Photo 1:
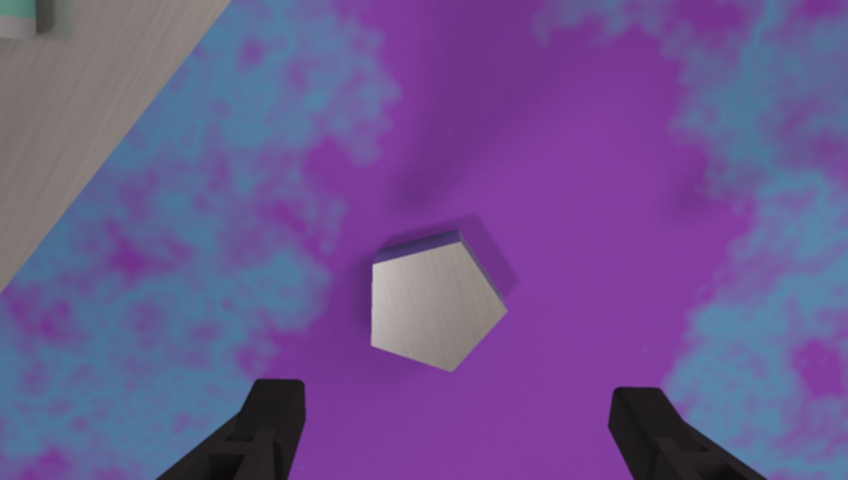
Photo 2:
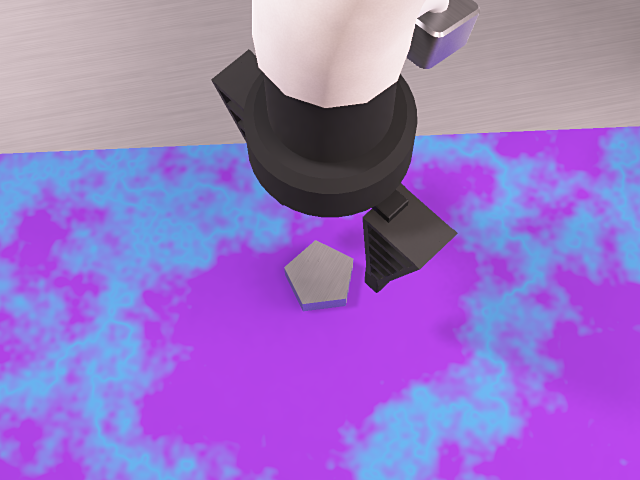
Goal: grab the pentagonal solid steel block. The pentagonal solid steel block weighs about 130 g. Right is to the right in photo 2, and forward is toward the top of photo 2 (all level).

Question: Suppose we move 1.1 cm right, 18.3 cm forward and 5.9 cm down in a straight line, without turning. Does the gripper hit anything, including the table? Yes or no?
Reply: No
